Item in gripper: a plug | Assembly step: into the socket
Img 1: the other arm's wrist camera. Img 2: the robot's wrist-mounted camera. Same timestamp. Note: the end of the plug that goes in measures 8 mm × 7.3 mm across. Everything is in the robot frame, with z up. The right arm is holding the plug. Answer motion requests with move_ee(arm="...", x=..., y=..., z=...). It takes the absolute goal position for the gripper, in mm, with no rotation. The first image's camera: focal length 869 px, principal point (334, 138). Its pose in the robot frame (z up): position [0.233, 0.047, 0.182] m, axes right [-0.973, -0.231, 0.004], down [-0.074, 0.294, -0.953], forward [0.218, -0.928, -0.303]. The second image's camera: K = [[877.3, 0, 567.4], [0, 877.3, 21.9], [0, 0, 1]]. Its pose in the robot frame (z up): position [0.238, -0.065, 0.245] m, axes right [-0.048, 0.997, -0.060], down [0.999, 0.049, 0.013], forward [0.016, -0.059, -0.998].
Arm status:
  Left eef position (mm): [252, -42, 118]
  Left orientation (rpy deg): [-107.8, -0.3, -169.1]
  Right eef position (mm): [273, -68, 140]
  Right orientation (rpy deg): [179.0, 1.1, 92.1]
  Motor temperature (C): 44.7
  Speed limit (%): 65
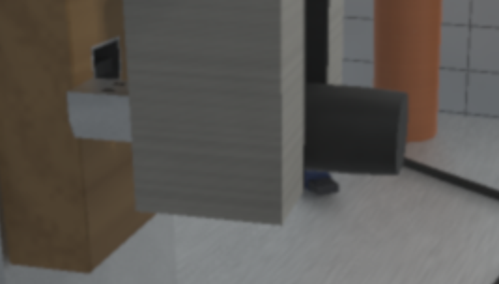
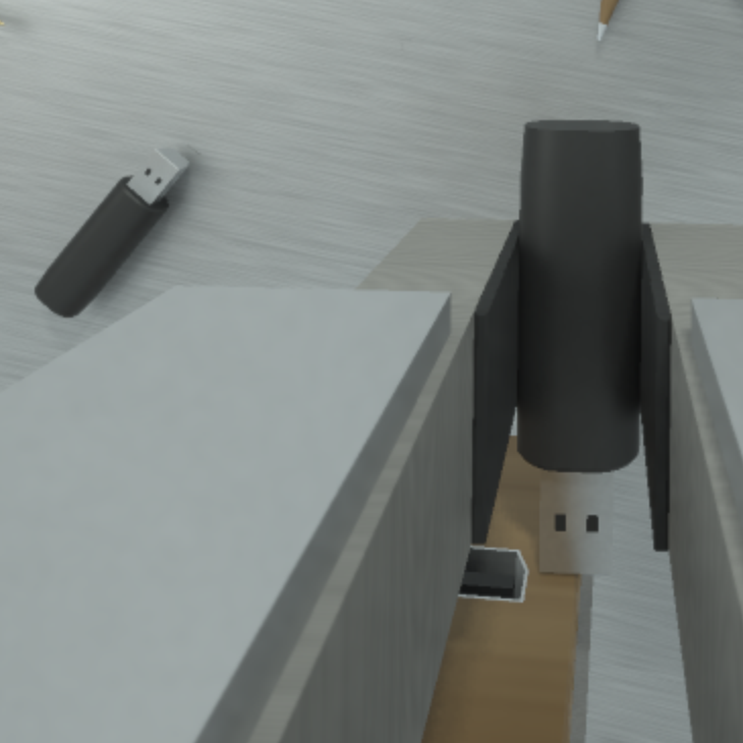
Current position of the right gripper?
[273, -68, 140]

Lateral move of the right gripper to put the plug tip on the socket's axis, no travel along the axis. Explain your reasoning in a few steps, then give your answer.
Now at [273, -68, 140]
Move by [0, -10, 4]
x: 273 + 0 = 273
y: -68 - 10 = -78
z: 140 + 4 = 144
Answer: move_ee(arm="right", x=273, y=-78, z=144)
